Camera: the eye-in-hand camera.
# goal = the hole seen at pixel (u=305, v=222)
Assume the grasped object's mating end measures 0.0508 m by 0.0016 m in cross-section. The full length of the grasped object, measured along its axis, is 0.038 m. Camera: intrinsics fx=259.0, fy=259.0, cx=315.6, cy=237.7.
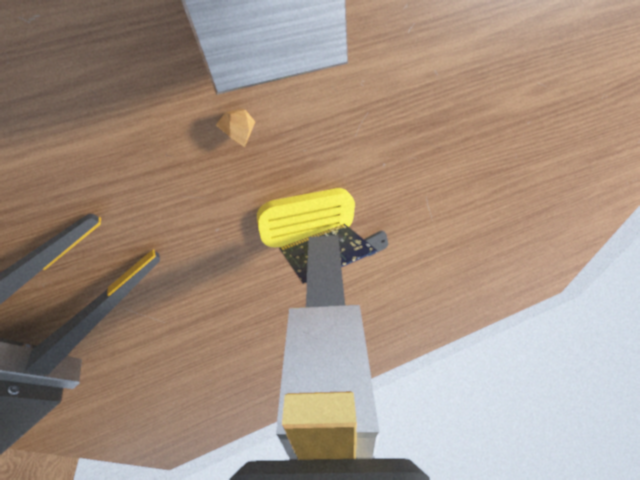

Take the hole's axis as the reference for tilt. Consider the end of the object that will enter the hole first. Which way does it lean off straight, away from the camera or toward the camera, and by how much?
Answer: Away from the camera, 5°

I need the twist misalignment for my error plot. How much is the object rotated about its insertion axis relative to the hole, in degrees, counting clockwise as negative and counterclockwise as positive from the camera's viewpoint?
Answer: 3°

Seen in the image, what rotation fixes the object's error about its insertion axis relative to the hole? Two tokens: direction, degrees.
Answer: clockwise 3

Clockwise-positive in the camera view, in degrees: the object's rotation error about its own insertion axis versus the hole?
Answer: -3°

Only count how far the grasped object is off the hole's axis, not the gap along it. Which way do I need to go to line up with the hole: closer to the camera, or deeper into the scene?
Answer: Closer to the camera.

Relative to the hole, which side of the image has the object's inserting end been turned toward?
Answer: Left

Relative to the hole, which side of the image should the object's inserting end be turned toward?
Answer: Right
